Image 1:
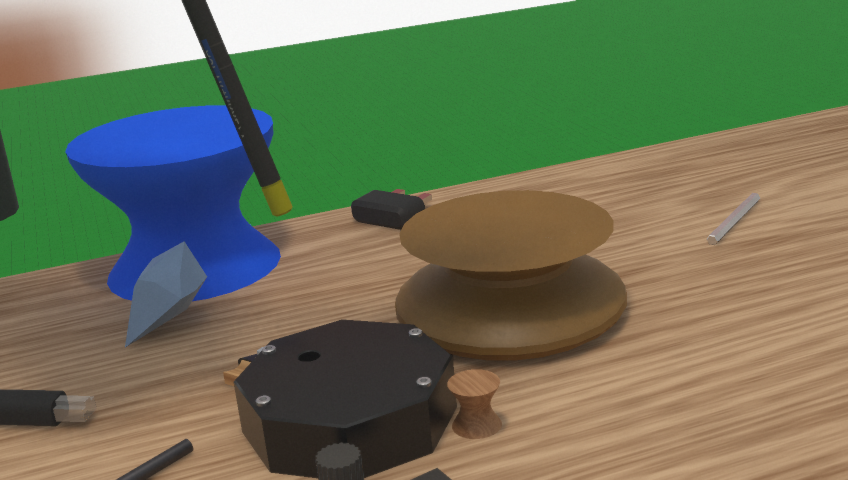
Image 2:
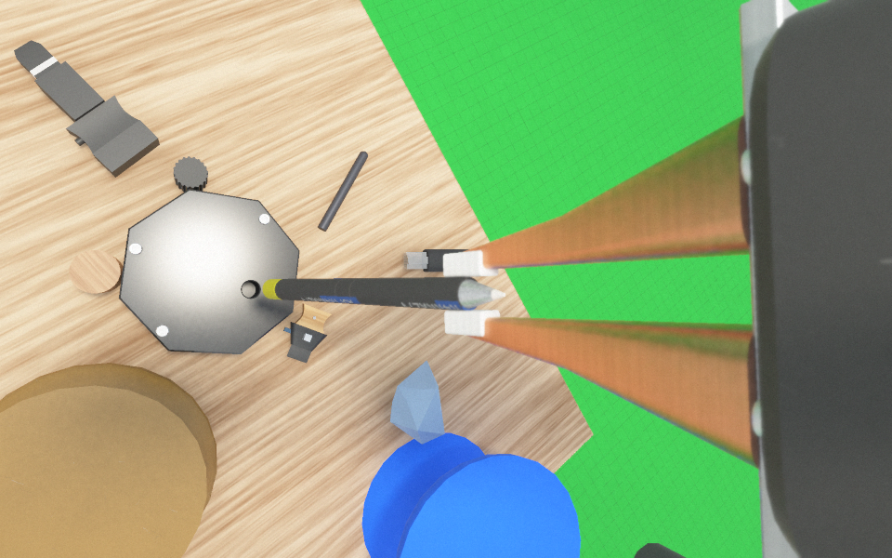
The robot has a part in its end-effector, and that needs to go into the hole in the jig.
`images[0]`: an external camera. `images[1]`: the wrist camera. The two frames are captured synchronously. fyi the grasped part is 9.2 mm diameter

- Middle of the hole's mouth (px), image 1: [309, 355]
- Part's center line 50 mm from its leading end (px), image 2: [325, 290]
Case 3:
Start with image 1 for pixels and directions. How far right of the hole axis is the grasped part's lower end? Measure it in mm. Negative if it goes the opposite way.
-2
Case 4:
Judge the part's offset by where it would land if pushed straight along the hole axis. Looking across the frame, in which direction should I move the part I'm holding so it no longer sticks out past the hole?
To the right.
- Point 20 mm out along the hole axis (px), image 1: [303, 315]
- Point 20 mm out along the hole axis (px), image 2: [254, 288]
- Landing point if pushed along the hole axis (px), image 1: [303, 354]
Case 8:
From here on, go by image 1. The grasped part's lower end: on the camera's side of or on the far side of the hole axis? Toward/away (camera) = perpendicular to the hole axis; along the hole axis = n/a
Far side
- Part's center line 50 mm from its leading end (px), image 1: [237, 103]
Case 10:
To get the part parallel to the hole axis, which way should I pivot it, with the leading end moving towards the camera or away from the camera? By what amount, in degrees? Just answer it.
Away, 7 deg
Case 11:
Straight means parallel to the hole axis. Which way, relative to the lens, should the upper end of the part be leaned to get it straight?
Toward the lens
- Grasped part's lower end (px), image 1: [283, 212]
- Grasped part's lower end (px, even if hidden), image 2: [271, 288]
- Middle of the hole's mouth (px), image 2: [250, 289]
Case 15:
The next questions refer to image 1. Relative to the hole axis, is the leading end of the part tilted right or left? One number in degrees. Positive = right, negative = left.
14
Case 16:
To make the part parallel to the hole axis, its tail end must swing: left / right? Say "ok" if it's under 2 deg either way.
Right
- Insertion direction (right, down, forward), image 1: [0.08, 0.92, 0.38]
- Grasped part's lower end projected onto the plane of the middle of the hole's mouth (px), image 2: [255, 290]
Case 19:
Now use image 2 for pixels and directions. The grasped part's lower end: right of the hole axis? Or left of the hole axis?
Right
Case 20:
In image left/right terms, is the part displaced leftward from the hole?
No
